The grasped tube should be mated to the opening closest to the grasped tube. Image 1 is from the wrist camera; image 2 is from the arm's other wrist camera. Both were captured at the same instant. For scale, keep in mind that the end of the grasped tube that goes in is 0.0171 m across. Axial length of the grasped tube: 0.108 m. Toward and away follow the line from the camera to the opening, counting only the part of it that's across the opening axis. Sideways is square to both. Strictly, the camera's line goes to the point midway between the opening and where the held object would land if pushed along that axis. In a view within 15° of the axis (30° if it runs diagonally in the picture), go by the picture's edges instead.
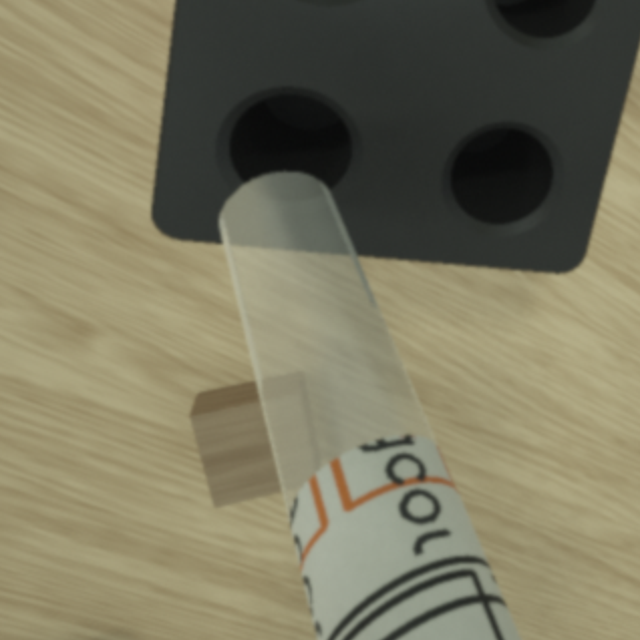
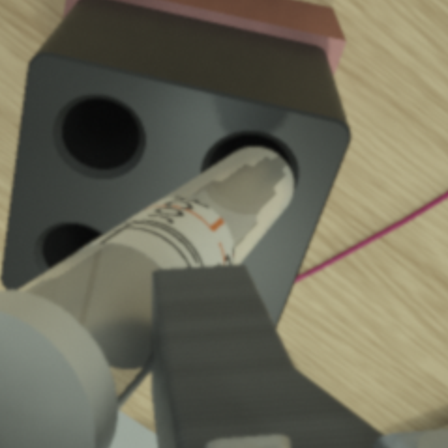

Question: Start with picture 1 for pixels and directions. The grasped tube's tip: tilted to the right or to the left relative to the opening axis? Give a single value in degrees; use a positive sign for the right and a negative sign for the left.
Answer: -18.9
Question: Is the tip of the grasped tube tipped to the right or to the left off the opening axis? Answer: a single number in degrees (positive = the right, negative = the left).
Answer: -18.9
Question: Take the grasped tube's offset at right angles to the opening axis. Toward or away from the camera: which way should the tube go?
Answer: Toward the camera
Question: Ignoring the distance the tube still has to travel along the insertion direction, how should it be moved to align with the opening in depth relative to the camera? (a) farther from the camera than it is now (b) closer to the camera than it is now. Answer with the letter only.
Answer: b
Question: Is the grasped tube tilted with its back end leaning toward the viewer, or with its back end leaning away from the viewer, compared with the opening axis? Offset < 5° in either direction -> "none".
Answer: away
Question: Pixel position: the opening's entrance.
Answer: (291, 152)
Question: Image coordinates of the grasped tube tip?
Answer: (277, 212)
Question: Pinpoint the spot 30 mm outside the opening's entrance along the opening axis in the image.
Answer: (271, 219)
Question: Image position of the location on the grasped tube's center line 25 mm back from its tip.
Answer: (312, 317)
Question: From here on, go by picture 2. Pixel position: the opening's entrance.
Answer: (249, 173)
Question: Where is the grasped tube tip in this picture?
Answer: (256, 183)
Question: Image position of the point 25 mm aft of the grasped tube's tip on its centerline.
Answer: (228, 208)
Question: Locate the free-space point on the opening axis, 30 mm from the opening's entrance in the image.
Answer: (249, 240)
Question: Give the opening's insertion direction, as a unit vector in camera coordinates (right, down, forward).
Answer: [0.17, -0.46, 0.87]
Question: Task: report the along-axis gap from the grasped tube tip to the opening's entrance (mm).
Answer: 14.3
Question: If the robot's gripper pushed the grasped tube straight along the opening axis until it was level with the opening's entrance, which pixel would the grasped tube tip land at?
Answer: (255, 155)
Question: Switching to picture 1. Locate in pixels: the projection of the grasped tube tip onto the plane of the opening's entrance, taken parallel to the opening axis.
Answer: (286, 181)
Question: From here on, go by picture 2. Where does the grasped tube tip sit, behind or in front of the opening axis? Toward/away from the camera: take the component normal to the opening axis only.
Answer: in front
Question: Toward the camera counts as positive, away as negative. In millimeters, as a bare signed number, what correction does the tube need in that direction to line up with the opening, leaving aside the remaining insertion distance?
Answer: -5.3
